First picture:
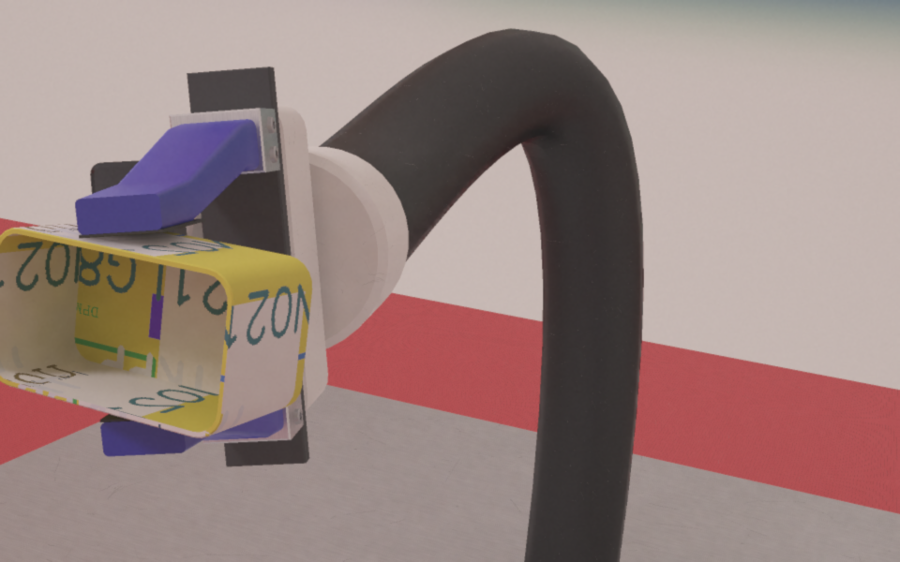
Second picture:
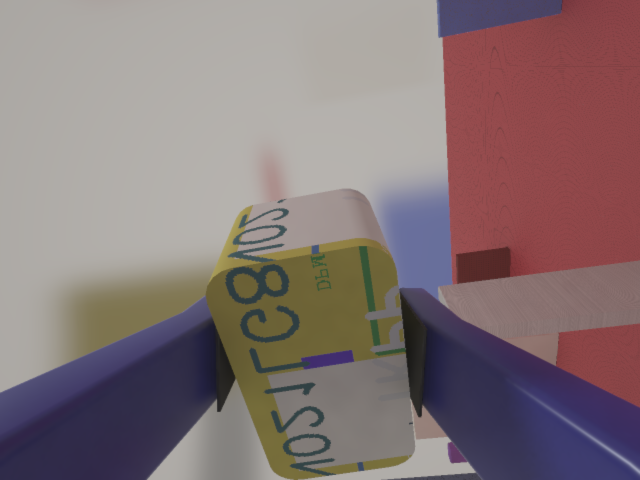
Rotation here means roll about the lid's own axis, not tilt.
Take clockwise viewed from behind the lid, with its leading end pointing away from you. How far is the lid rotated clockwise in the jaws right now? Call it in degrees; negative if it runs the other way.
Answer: -11.2

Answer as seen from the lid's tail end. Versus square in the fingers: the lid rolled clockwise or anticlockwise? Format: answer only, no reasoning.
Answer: anticlockwise

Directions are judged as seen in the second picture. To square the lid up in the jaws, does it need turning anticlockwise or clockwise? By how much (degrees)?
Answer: clockwise, 11.2°
